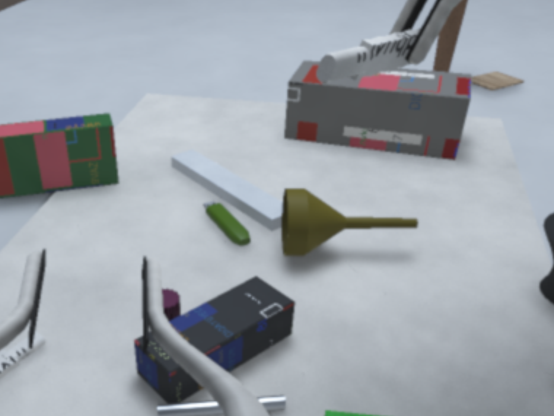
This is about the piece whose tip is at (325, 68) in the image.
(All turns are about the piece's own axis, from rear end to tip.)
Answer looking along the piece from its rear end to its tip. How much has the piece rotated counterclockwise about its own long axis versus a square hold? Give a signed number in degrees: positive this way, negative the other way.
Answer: 10
